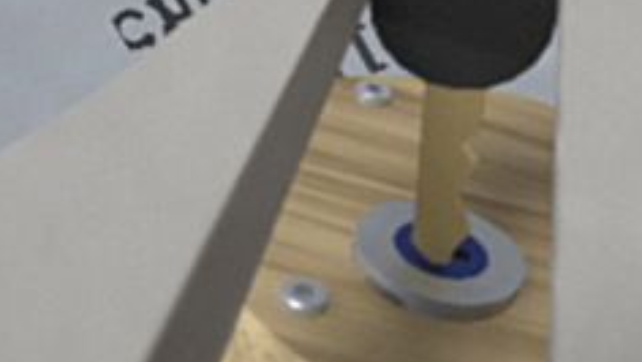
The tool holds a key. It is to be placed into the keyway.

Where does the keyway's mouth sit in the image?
(441, 249)
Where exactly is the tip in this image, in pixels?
(440, 258)
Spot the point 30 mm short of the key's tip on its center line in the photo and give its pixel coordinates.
(457, 68)
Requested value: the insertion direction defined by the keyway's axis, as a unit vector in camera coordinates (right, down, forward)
[-0.28, 0.91, 0.30]
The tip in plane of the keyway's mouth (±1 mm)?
Yes
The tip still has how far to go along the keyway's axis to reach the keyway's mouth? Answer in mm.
0 mm
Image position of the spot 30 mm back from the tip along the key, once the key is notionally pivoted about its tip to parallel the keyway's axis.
(500, 72)
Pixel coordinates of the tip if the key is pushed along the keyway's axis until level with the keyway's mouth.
(439, 260)
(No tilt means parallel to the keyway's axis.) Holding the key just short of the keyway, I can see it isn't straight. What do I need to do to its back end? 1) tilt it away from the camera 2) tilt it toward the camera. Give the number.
1
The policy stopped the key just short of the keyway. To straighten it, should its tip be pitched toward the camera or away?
Its tip should be pitched toward the camera.
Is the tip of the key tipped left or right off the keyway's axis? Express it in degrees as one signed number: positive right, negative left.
10
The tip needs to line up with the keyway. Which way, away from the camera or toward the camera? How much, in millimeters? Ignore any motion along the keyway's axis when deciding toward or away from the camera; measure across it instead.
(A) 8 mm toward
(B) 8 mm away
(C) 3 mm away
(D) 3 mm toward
C
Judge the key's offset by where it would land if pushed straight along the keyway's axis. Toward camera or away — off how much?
3 mm toward the camera.
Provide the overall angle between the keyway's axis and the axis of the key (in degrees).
11 deg
